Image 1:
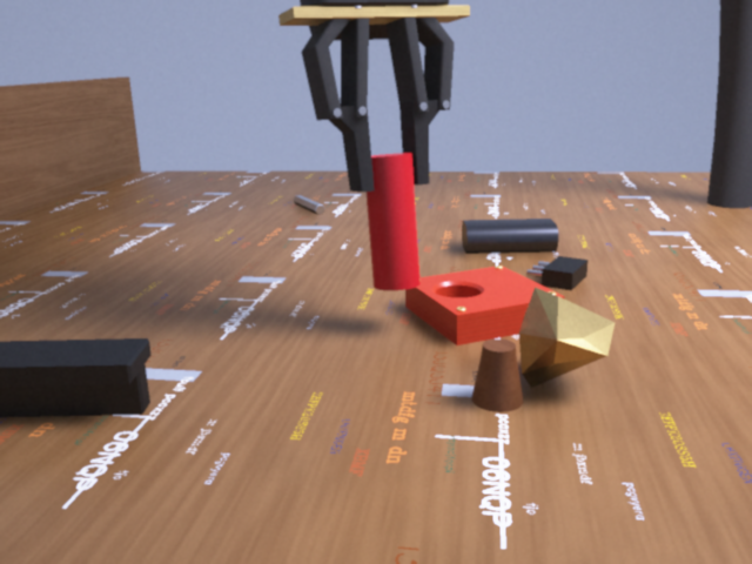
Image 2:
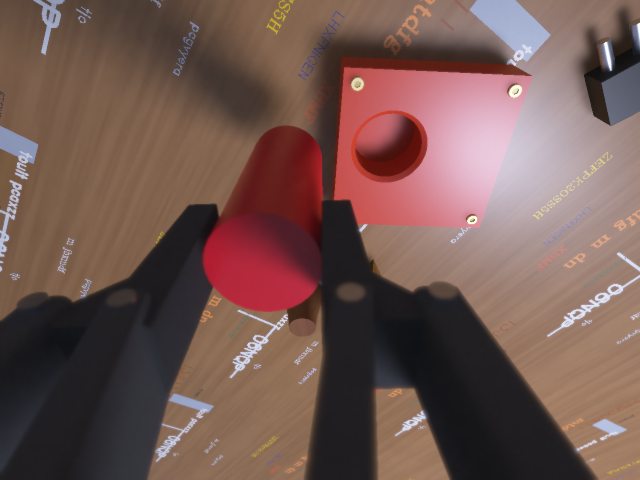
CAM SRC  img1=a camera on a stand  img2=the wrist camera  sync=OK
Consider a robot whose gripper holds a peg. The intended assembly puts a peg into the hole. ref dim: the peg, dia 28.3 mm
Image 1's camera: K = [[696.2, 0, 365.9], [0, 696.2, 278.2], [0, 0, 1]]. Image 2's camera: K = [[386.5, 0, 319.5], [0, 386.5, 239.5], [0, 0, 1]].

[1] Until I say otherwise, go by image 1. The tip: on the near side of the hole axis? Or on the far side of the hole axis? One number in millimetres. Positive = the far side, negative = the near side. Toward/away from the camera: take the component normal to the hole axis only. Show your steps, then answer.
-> Image 1: tip at [396, 285], hole at [458, 289]
Image 2: tip at [287, 160], hole at [389, 148]
Let g be the gap along the axis, d the offset away from image 1's camera, and s the offset to the right in image 1
s ≈ -37.5 mm
In image 1 it looks 1.9 mm out along the axis: 0.95 g + 0.32 d + 0.01 s = 1.9
In image 2 it looks -39.4 mm across the axis (right is positive): 0.8 d + 0.59 s = -39.4
Solving: g = 9.7 mm, d = -21.6 mm
=> -21.6
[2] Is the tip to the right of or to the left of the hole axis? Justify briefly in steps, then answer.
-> Tip at [396, 285], hole at [458, 289]
Gap along the axis ≈ 9.9 mm
Pushed straight in, it lands at [397, 300]
Its miss has a component of 61.0 px left
Scale that way ≈ 1.63 px/mm
Offset = 61.0 / 1.63 = 37.4 mm
=> Left
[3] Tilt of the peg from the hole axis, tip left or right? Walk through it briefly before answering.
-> Tip at [396, 285]
50 mm back along its center line: [390, 202]
If it were straight, that would be at [395, 203]
The difference has a component of 5.4 px left
At about 1.72 px/mm, that's 5.4 / 1.72 = 3.1 mm
Its back end leans asin(3.1 / 50) = 4° that way, so its tip points right
=> Right
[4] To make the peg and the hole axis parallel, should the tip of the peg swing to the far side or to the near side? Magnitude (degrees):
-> Far side, 5 deg
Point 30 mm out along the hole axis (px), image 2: [401, 181]
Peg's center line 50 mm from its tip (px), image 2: [275, 214]
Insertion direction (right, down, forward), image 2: [-0.01, -0.60, 0.80]
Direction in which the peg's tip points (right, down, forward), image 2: [0.00, -0.50, 0.86]
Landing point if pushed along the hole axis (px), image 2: [289, 150]
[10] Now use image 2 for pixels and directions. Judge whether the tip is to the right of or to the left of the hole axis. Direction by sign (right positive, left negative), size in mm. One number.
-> -42.8
